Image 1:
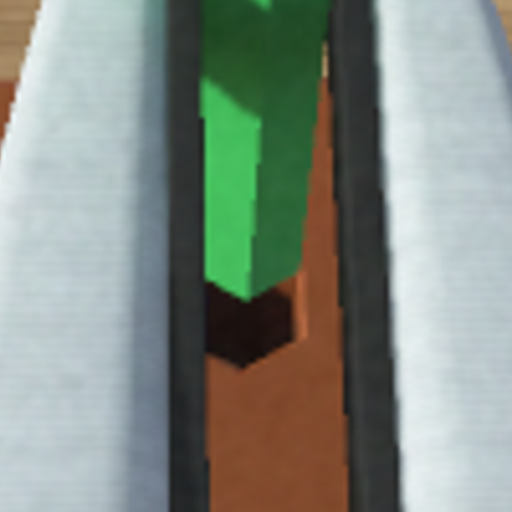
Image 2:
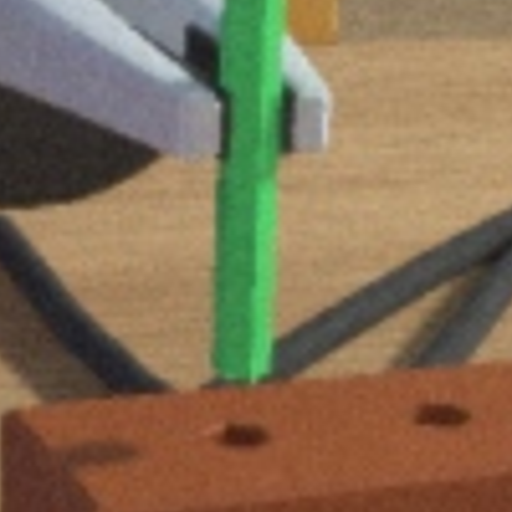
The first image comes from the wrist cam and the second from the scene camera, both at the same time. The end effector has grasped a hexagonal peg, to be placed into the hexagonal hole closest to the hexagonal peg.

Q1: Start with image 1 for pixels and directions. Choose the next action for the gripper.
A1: It's lined up and straight, so guide it straight in.
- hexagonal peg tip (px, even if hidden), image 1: (246, 247)
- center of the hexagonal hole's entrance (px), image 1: (241, 304)
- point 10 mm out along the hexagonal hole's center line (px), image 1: (245, 237)
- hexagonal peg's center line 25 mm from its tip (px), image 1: (259, 40)
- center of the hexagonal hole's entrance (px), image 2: (238, 435)
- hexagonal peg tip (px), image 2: (239, 372)
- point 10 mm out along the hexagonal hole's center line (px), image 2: (240, 361)
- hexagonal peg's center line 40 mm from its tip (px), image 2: (251, 53)
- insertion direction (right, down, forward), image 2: [-0.07, 0.86, 0.50]
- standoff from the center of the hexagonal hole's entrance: 8.6 mm
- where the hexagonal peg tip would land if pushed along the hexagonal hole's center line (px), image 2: (237, 435)
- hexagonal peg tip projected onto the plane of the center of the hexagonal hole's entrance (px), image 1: (242, 304)
